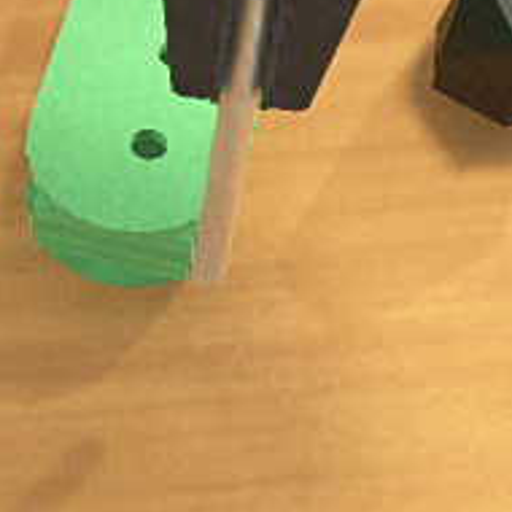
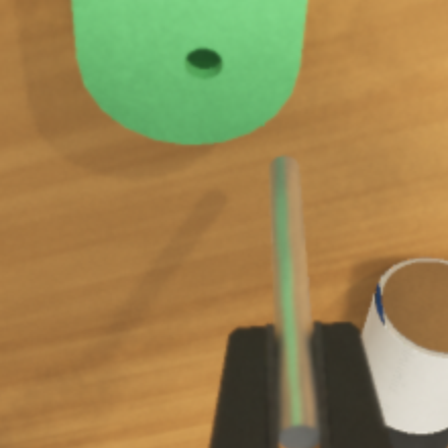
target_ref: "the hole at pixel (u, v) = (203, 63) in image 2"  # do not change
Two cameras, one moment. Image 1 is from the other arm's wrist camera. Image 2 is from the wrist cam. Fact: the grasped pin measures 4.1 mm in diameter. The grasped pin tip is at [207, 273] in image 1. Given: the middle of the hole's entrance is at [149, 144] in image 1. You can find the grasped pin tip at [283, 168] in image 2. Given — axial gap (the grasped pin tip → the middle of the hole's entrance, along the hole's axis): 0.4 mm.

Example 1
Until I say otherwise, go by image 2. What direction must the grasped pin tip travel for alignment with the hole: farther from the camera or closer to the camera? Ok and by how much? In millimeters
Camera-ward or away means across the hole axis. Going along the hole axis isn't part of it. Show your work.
Image 2: tip at [283, 168], hole at [203, 63]
Image 1: tip at [207, 273], hole at [149, 144]
Let g be the gap along the axis, d the offset away from image 2's camera, and s the offset to the right in image 2
s ≈ 10.0 mm
In image 2 it looks 13.2 mm out along the axis: 0.6 g + 0.8 d - 0.05 s = 13.2
In image 1 it looks -14.2 mm out along the axis: 0.58 g - 0.81 d - 0.08 s = -14.2
Solving: g = 0.4 mm, d = 16.8 mm
=> closer, 16.8 mm

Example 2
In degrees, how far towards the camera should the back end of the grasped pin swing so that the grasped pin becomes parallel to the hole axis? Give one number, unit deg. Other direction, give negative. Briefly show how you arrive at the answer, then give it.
Tip at [283, 168]
30 mm back along its center line: [293, 330]
If it were straight, that would be at [292, 352]
The difference has a component of 20.4 px closer to the camera
At about 5.5 px/mm, that's 20.4 / 5.5 = 3.7 mm
Its back end leans asin(3.7 / 30) = 7° that way, so its tip points farther from the camera
=> -7

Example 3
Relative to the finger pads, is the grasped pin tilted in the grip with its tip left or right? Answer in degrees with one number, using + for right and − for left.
0

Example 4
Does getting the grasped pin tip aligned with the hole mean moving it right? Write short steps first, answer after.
Tip at [283, 168], hole at [203, 63]
Gap along the axis ≈ 0.4 mm
Pushed straight in, it lands at [283, 166]
Its miss has a component of 78.8 px right
Scale that way ≈ 7.91 px/mm
Offset = 78.8 / 7.91 = 10.0 mm
=> no

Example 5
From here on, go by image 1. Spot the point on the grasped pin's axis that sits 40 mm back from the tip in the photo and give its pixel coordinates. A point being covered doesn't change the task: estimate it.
[252, 20]

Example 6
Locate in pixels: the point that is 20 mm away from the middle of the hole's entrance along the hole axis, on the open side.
[159, 39]

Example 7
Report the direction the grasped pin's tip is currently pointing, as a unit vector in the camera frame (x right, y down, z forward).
[-0.05, 0.59, 0.80]

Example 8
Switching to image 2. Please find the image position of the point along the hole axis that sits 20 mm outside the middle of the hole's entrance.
[199, 178]

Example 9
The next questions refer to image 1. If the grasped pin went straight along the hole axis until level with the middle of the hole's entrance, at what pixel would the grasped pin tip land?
[207, 275]

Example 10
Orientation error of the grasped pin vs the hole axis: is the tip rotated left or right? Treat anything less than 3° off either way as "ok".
ok
